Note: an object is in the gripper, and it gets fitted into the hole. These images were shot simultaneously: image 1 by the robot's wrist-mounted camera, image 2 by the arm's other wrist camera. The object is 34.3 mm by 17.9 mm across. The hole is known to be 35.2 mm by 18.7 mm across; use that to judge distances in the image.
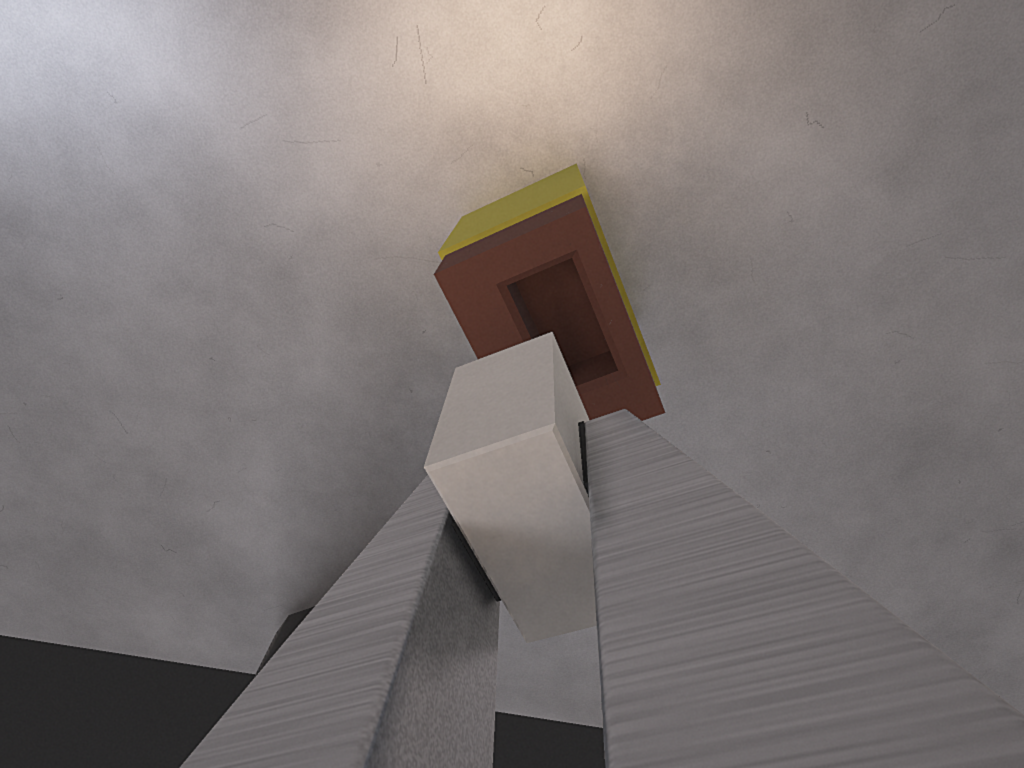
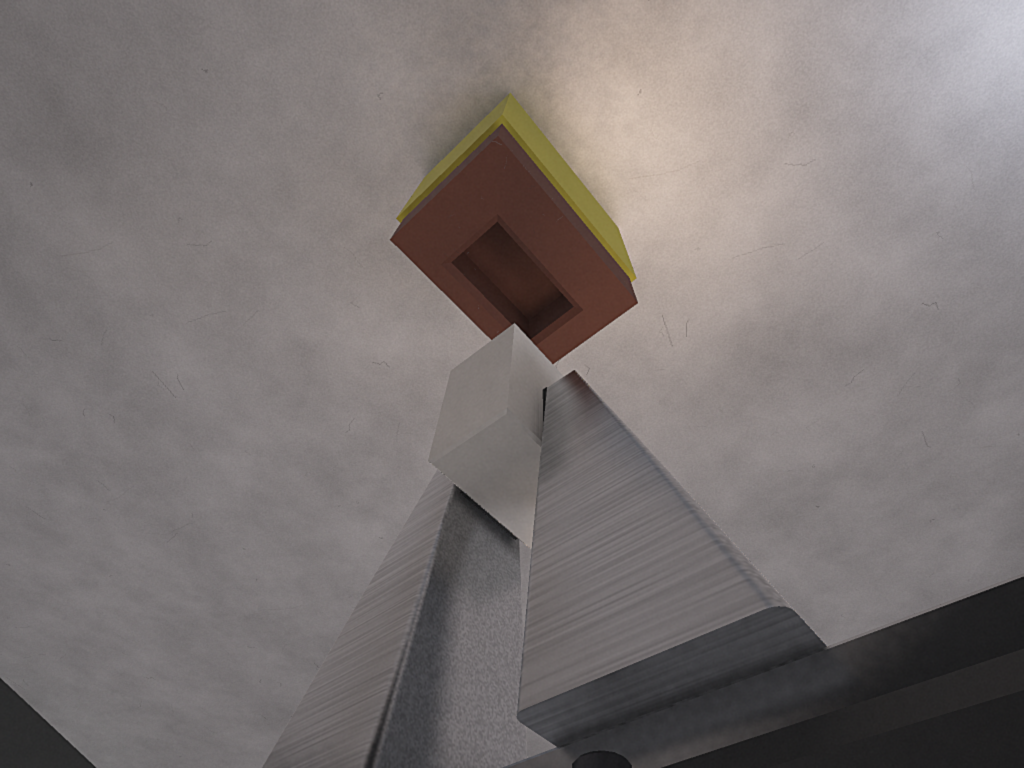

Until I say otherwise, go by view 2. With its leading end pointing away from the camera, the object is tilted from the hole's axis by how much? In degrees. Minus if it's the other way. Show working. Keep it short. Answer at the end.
If it were straight, the object would be seen about 34° from end-on
It's seen about 34° from end-on
Its back end leans 34 - 34 = 0°
Answer: 0

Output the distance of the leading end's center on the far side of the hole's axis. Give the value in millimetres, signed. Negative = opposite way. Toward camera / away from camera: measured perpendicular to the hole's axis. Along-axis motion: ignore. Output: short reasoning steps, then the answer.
View 2: leading end at (534, 399), hole at (513, 287)
View 1: leading end at (540, 429), hole at (564, 332)
Let g be the gap along the axis, d the offset away from view 2's camera, and s the offset to the right in view 2
s ≈ 6.8 mm
In view 2 it looks 23.7 mm out along the axis: 0.4 g + 0.92 d - 0.04 s = 23.7
In view 1 it looks 17.3 mm out along the axis: 0.37 g - 0.84 d - 0.4 s = 17.3
Solving: g = 57.0 mm, d = 1.3 mm
Answer: 1.3

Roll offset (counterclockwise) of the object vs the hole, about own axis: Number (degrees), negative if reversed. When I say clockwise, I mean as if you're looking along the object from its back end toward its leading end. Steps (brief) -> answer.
Across its leading end, its midline runs from (505, 418) to (564, 379)
Matched to the hole, that would run from (505, 419) to (563, 378)
So it's rolled about 1° clockwise
Answer: -1
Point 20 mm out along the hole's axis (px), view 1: (566, 362)
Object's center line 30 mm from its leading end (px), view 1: (539, 544)
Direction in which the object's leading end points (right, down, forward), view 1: [0.05, -0.45, 0.89]
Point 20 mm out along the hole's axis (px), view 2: (510, 316)
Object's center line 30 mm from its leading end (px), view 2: (532, 494)
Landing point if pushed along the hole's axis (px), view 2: (535, 293)
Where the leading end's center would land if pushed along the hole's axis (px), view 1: (542, 319)

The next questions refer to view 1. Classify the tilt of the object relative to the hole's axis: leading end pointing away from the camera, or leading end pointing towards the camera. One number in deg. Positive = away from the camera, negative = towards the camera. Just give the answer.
0
